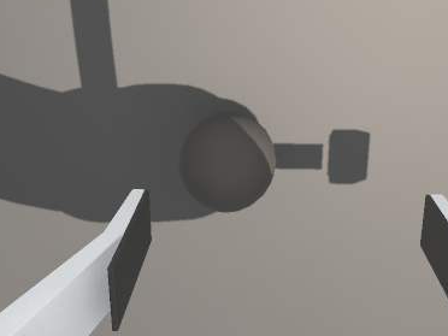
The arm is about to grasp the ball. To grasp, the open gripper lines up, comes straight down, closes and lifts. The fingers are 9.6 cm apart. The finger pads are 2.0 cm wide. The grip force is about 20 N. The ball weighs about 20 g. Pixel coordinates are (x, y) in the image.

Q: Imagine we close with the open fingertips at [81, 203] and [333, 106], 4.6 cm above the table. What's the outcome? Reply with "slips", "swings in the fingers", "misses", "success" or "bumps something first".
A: misses
